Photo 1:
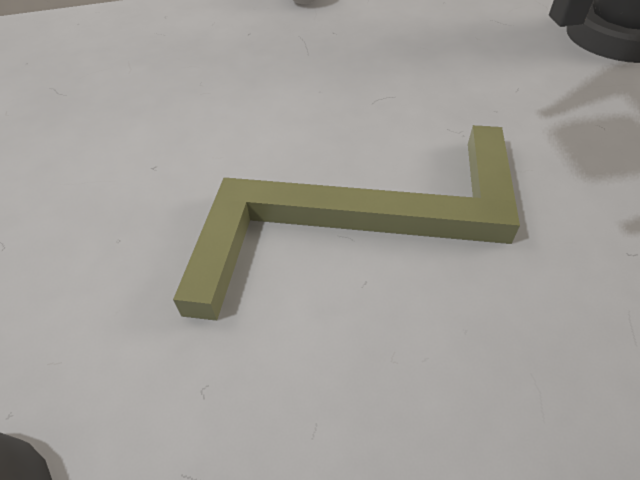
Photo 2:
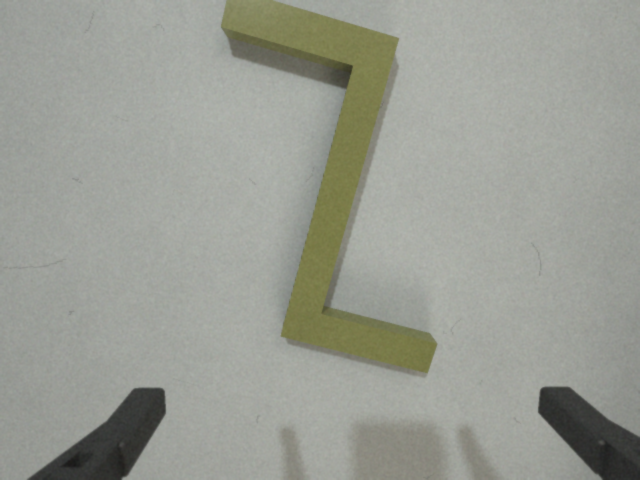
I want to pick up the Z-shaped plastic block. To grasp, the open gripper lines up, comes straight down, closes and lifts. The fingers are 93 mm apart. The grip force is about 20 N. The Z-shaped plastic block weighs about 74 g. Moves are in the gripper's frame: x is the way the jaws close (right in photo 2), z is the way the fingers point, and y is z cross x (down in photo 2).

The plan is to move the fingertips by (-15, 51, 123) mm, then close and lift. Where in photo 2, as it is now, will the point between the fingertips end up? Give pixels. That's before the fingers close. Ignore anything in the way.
(304, 362)

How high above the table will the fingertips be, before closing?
9 mm

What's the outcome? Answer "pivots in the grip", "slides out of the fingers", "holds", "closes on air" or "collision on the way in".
collision on the way in
